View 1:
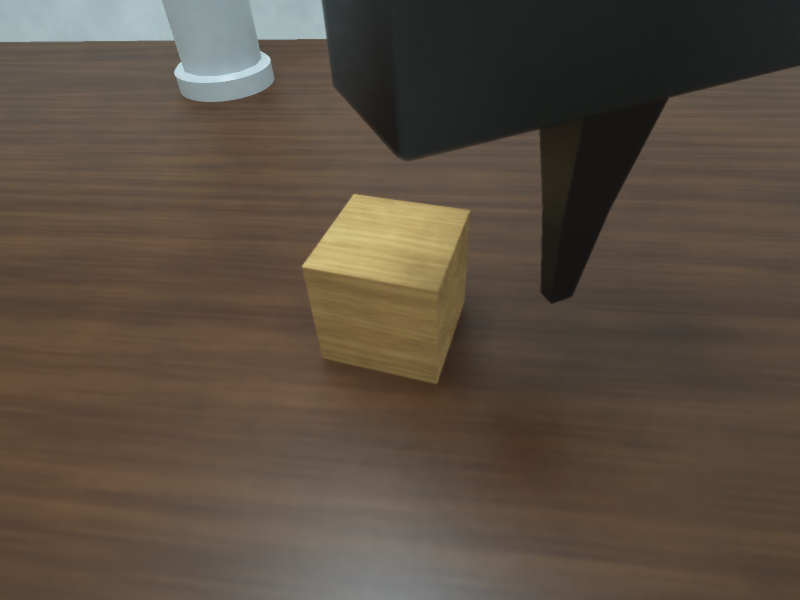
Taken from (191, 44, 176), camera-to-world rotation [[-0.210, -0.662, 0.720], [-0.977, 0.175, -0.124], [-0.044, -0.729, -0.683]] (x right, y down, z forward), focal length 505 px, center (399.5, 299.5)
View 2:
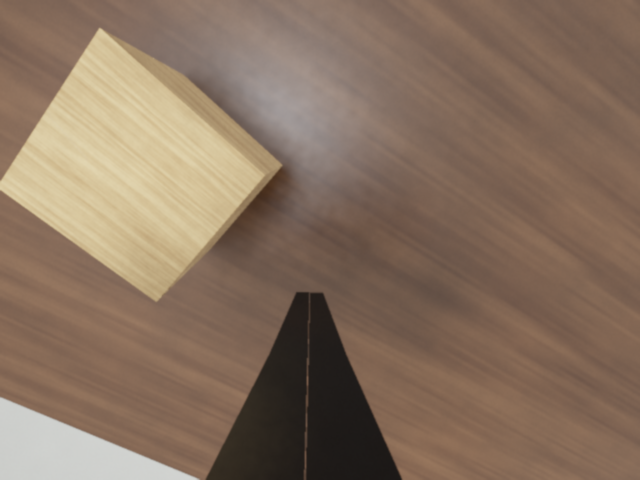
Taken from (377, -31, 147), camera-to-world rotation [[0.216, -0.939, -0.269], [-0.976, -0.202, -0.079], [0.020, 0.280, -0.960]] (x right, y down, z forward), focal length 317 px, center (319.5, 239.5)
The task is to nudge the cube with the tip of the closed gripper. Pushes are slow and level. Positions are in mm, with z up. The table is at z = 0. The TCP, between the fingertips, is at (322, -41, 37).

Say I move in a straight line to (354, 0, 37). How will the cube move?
It slides, and turns counterclockwise by about 10° (seen from above).
